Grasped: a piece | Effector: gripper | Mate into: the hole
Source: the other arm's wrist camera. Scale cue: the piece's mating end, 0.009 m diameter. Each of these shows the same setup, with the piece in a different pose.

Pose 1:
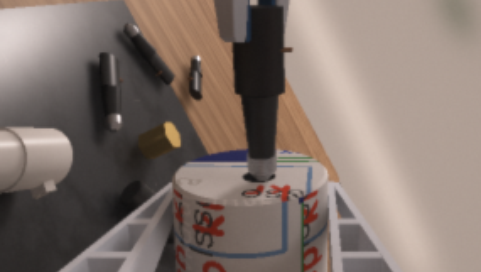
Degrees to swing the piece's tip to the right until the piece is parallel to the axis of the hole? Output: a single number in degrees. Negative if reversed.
-1

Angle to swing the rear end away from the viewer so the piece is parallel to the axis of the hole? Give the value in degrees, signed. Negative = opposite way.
6

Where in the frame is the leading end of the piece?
[262, 178]

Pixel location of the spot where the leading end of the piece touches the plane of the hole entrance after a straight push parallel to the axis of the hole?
[262, 180]

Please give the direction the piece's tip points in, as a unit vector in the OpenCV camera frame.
[0.00, 0.96, 0.27]

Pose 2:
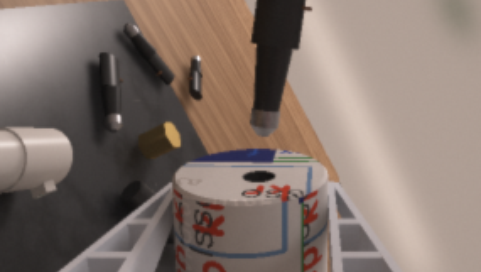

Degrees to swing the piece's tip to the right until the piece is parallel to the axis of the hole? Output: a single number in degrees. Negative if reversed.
8

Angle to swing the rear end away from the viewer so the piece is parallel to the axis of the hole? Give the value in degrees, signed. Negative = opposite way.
-4

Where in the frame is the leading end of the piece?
[262, 135]

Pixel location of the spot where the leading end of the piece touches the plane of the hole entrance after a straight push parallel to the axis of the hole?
[263, 177]

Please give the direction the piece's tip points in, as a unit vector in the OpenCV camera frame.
[-0.14, 0.99, 0.08]
